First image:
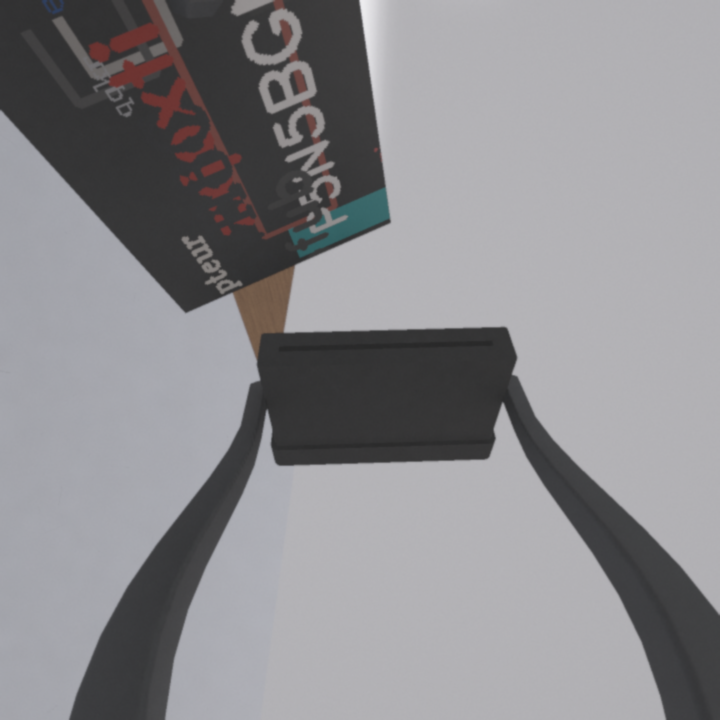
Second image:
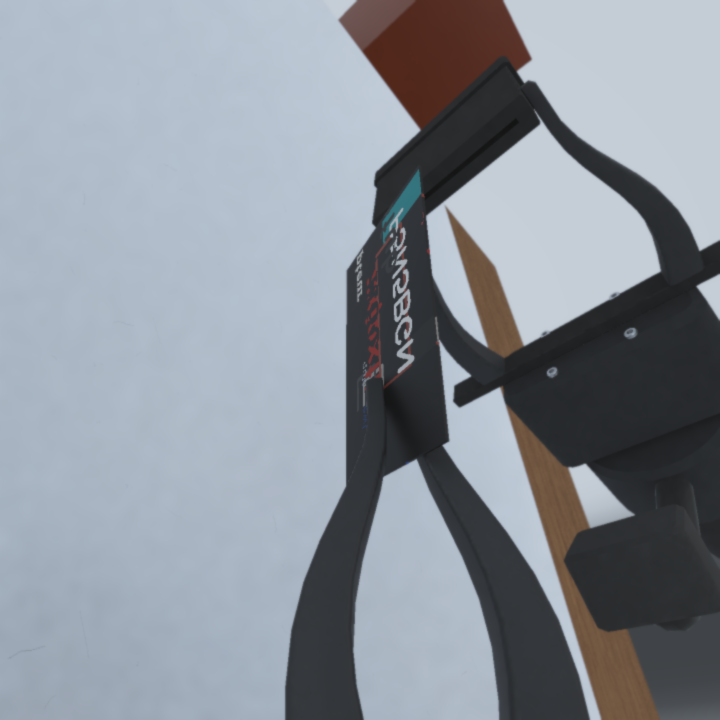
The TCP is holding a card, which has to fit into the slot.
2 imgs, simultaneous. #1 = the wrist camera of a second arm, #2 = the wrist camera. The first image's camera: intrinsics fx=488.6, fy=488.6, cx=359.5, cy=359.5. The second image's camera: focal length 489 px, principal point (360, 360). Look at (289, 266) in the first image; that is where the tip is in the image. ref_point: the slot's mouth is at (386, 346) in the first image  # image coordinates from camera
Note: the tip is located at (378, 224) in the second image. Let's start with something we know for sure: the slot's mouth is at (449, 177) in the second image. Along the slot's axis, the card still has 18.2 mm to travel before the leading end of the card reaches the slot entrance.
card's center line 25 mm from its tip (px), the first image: (253, 190)
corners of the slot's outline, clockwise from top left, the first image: (280, 346), (490, 340), (491, 345), (280, 351)
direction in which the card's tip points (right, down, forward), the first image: [0.15, 0.43, 0.89]
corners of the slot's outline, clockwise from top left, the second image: (390, 222), (514, 119), (517, 123), (393, 226)
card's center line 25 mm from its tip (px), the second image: (381, 283)
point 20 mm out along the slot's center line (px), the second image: (452, 202)
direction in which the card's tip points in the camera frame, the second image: [-0.01, -0.88, 0.48]
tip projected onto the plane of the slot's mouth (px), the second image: (381, 200)
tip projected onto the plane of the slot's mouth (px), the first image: (296, 322)

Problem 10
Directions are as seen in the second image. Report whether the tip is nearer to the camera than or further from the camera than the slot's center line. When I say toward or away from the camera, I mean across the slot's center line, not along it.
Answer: further

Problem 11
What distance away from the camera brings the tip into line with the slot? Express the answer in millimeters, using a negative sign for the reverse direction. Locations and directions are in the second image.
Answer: -7.9

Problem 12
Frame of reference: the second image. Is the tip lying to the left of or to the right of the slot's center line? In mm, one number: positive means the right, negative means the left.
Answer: -24.1

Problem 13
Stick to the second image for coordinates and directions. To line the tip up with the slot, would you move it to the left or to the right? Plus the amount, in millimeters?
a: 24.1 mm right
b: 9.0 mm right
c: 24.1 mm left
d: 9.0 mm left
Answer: a

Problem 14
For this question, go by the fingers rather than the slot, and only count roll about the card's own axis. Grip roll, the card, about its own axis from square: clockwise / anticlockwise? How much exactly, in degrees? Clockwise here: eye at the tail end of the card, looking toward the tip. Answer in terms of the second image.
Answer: clockwise, 26°

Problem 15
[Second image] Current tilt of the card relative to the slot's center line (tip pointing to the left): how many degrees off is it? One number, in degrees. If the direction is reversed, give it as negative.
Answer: 4

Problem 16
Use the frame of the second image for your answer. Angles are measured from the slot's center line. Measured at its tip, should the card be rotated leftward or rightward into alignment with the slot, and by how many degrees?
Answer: Rightward, 4°

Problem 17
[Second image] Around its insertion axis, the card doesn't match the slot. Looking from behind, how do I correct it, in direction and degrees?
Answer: Clockwise by 20°

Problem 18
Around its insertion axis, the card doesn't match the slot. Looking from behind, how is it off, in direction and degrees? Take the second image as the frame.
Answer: Counter-clockwise by 20°

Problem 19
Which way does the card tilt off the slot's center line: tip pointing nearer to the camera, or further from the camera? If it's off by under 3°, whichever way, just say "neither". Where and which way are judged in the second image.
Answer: nearer

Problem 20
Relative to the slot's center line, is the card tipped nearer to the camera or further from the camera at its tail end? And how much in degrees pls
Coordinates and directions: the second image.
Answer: further, 18°
